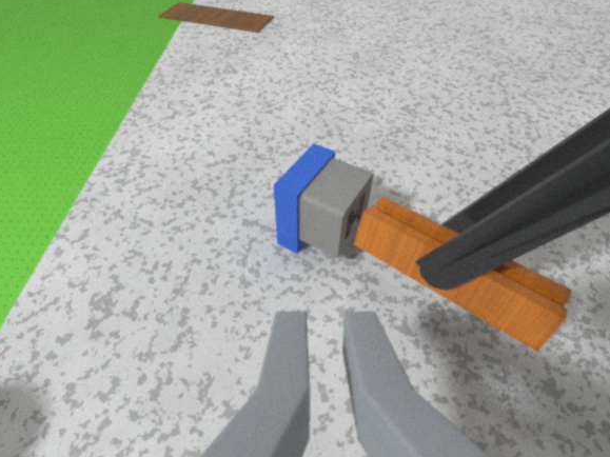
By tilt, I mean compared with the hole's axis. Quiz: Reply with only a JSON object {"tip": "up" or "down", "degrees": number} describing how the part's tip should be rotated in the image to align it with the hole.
{"tip": "down", "degrees": 5}
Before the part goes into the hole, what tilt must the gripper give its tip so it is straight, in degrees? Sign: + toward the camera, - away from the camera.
+5°
